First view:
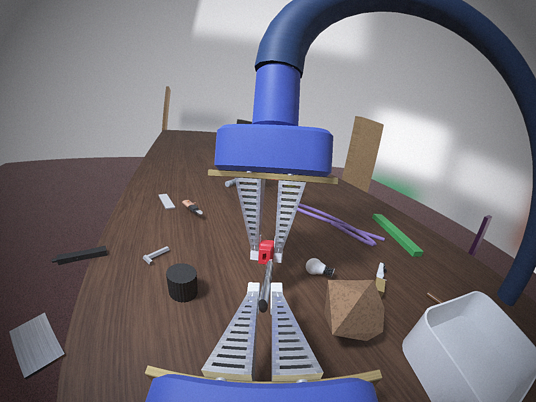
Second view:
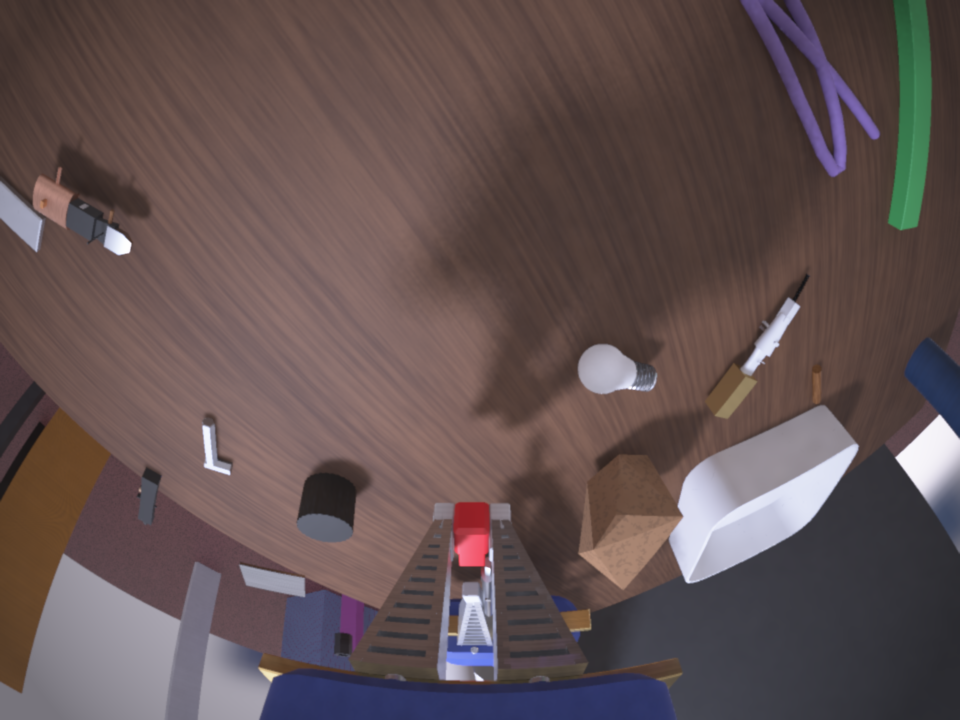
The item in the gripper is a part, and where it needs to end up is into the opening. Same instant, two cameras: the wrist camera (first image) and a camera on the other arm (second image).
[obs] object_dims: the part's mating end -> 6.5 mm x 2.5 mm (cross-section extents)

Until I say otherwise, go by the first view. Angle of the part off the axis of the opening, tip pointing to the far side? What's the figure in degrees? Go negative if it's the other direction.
-8.3
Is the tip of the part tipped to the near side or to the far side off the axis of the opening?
near side
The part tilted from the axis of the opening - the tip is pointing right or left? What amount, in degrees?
left, 3.9°
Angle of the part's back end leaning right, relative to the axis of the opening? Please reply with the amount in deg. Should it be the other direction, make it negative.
3.9
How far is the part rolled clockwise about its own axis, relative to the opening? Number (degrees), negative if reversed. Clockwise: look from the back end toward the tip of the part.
-2.8
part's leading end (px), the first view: [270, 261]
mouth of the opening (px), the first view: [264, 257]
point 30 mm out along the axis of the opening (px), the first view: [258, 272]
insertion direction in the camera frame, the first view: [0.13, -0.15, 0.98]
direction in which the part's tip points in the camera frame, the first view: [0.10, -0.30, 0.95]
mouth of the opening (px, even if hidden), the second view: [472, 553]
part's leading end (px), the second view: [487, 562]
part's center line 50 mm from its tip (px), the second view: [489, 603]
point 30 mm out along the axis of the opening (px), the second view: [473, 590]
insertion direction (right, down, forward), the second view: [0.00, -0.91, -0.42]
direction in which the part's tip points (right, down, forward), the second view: [-0.03, -0.83, -0.56]
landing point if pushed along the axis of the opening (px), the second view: [488, 552]
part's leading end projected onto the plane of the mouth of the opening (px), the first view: [271, 258]
